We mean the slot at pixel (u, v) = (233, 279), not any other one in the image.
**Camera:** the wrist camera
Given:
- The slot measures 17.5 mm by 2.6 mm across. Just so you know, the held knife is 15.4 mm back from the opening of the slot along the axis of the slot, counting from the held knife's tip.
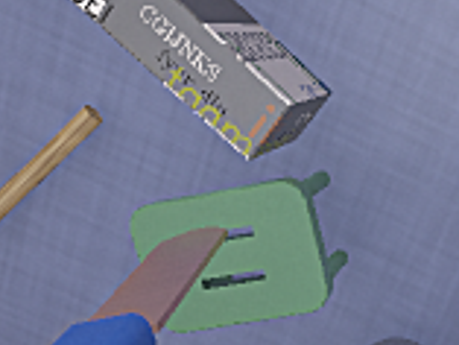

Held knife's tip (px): (201, 229)
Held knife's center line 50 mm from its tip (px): (145, 297)
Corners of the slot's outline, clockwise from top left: (201, 280), (263, 269), (266, 279), (203, 289)
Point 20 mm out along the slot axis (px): (209, 298)
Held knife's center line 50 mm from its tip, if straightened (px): (116, 278)
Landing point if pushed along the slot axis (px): (221, 218)
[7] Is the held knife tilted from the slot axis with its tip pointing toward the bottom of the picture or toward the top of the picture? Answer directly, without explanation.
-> Up
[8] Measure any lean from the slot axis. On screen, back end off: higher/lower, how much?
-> Lower, 5°
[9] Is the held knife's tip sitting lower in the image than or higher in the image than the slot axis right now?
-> Higher
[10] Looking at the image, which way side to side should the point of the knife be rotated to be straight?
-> Right
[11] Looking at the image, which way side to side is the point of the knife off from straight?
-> Left
